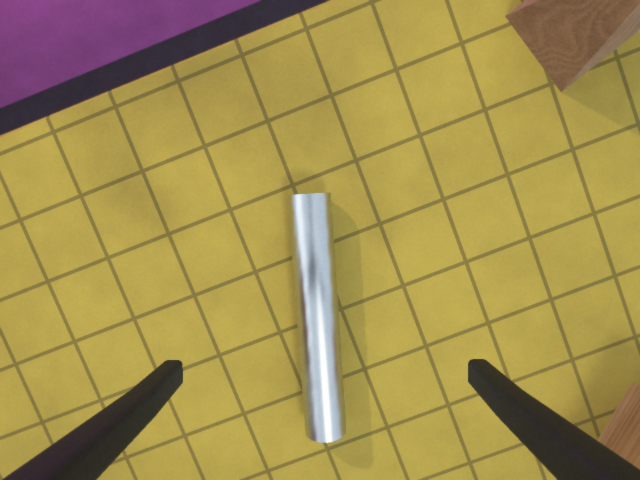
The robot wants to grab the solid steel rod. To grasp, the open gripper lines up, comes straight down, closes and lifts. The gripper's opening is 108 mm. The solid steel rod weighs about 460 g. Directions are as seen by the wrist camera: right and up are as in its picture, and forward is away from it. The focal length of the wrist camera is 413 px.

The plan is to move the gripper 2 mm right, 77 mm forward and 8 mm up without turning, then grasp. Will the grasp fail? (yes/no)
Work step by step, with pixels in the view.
Open fingertips: [231, 314] and [422, 313]
Their height above the table: 10 mm
Way in: clear.
The fingers overlap it by 13 mm from their tips.
Width at the pads: 23 mm
Once gripped, the pads press on it head-on.
Weight: about 460 g
Center of mass: [317, 315], 0 mm horizontally from the middle of where it's gripped
The pads can hold that.
Answer: no
